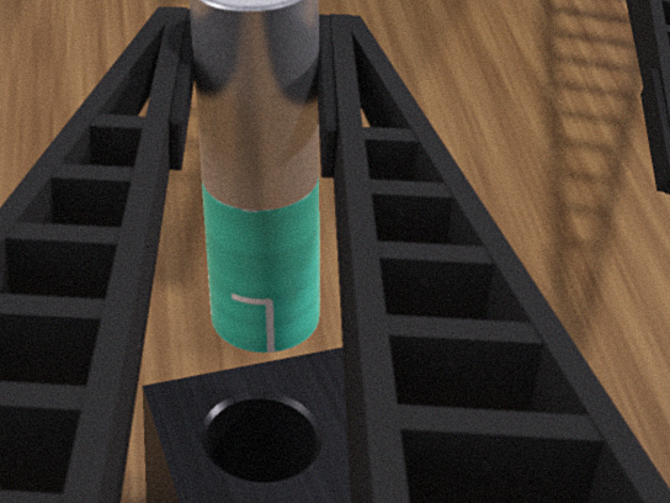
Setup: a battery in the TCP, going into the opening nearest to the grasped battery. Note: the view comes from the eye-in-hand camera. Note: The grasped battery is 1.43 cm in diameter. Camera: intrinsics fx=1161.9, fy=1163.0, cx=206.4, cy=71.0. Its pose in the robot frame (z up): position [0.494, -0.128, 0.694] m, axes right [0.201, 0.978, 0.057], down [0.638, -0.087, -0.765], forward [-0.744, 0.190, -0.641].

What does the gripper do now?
Tilt the battery's tail end 3° right and 3° farther from the camera, pivoting on its tip. Then guide it straight in.
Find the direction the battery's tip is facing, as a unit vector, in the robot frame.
[0.17, 0.08, -0.98]
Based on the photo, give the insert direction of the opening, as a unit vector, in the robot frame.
[0.21, 0.01, -0.98]
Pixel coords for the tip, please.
(265, 315)
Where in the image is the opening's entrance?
(261, 435)
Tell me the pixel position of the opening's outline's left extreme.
(205, 432)
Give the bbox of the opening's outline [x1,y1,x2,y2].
[206, 395, 317, 478]
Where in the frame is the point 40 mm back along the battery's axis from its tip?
(255, 55)
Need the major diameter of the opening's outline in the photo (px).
112 px
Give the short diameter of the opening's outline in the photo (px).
83 px
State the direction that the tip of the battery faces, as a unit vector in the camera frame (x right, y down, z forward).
[0.05, 0.85, 0.52]
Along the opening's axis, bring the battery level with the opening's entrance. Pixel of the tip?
(261, 434)
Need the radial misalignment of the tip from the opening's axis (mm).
0.2 mm
